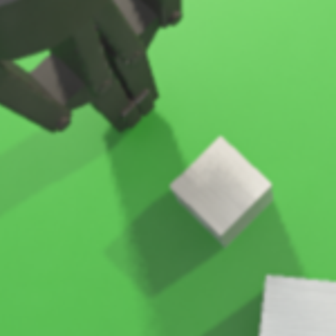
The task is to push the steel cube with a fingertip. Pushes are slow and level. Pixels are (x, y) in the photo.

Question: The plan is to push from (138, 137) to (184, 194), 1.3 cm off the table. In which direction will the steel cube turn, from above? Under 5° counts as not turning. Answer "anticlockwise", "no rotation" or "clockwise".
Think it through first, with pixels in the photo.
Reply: In the photo, it goes mostly down.
The center of mass is at (223, 193).
The push's line passes left of the center of mass.
Pushing down, left of the center of mass, turns it counterclockwise.
Answer: anticlockwise
